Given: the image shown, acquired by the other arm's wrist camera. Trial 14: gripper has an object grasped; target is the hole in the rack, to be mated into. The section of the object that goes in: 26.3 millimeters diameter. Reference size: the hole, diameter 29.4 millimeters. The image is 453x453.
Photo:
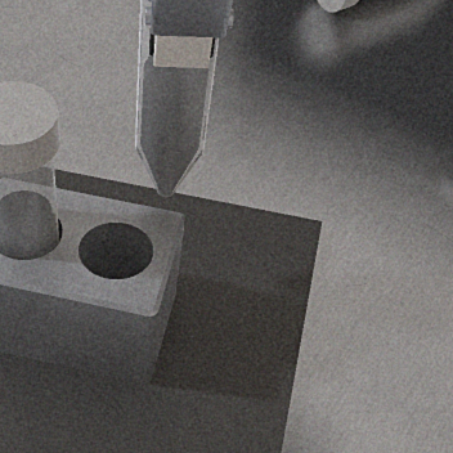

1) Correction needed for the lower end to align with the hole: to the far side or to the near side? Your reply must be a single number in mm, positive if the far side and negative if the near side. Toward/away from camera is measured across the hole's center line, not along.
-31
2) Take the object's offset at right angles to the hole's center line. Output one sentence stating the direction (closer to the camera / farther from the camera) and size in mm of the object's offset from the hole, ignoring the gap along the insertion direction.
The object is 31 mm farther from the camera.
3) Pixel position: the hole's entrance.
[115, 250]
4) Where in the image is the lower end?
[165, 191]
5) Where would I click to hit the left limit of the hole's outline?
[78, 248]
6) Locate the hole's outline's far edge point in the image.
[118, 222]
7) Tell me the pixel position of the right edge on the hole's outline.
[153, 252]
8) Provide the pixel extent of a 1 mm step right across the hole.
2.6
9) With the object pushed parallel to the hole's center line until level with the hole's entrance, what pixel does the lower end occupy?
[165, 196]
